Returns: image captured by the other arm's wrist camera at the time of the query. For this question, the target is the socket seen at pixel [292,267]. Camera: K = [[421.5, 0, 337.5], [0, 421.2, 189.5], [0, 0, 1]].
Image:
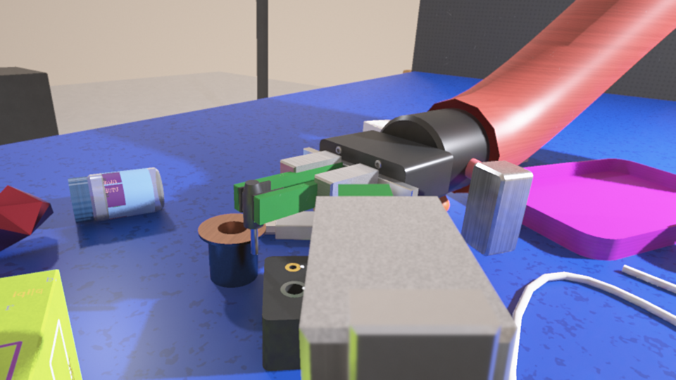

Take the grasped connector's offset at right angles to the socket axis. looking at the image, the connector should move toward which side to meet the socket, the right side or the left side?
the right side
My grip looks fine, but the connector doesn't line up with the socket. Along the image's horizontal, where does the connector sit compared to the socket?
To the left of it.
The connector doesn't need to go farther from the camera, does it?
No, it doesn't.
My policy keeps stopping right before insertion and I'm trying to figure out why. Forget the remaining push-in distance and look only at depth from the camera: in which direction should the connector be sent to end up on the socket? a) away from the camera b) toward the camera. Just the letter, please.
b
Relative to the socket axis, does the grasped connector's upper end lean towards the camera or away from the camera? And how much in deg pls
Towards, 2°
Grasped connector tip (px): (254, 253)
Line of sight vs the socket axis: 58°
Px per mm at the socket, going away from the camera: 1.0
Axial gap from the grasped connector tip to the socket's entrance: 5.9 mm
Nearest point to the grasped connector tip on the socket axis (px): (293, 257)
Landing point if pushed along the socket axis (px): (255, 263)
